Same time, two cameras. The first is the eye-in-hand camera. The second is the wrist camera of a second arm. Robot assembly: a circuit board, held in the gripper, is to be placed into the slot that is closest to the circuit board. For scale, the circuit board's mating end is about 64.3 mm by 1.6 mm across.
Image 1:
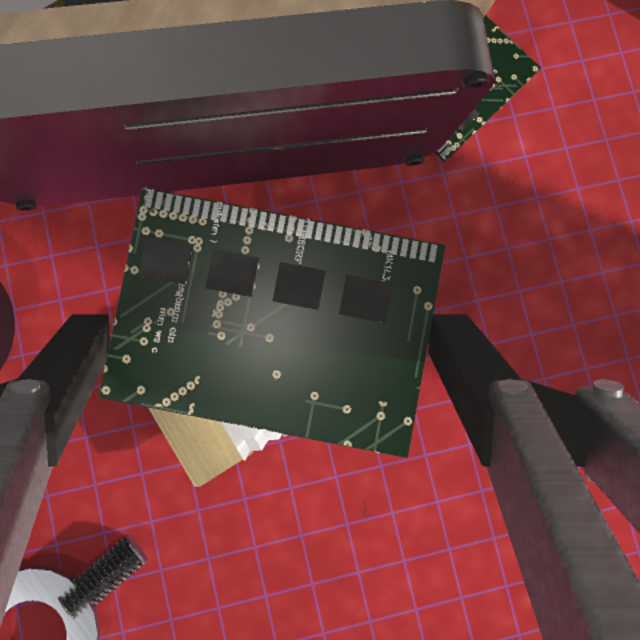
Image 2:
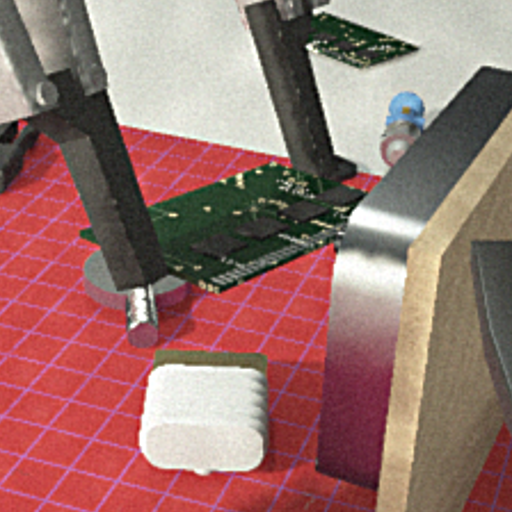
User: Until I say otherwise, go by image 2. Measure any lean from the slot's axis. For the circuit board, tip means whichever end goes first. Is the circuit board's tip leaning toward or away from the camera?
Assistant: It's leaning toward the camera.
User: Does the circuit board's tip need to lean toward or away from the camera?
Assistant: It needs to lean away from the camera.
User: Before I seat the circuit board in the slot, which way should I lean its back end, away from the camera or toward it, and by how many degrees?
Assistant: Toward the camera, by 19 degrees.
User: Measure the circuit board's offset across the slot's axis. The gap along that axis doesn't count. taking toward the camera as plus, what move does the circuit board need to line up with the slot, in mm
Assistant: -2.9 mm
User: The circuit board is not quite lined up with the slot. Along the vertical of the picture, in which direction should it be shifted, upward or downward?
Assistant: Downward
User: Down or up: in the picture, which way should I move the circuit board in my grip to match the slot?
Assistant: down
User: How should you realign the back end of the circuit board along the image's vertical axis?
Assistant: Tilt it down
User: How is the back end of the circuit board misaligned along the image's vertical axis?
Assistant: Tilted up
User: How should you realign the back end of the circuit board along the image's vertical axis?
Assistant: Tilt it down
